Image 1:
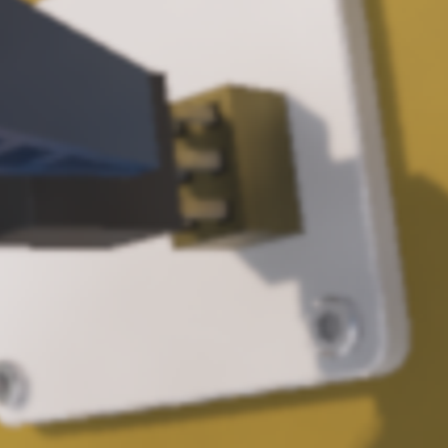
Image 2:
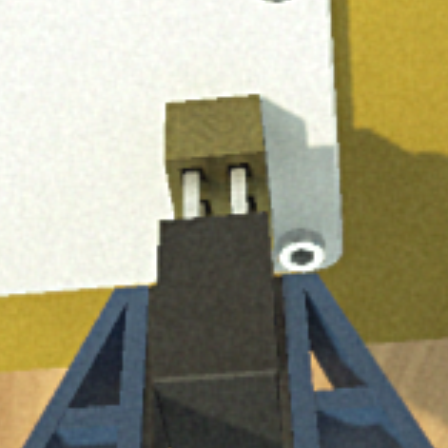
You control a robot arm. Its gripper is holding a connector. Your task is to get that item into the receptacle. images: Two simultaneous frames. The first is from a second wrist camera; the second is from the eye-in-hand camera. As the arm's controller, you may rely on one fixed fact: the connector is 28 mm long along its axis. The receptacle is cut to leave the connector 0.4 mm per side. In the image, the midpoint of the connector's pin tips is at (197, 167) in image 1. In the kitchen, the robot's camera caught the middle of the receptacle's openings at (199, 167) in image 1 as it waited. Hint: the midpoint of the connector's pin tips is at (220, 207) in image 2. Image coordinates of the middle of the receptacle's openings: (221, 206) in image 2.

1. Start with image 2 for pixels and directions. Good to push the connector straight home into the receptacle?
Yes. It's lined up and straight, so push it straight in.
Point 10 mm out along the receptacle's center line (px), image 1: (131, 162)
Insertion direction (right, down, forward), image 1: [0.63, 0.02, 0.78]
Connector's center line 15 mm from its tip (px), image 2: (222, 314)
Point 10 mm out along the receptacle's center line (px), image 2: (222, 275)
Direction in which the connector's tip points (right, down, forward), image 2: [-0.01, -0.62, 0.78]
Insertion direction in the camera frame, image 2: [-0.01, -0.63, 0.78]
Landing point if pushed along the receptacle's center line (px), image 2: (220, 206)
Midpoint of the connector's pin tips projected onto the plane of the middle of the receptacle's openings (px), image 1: (198, 167)
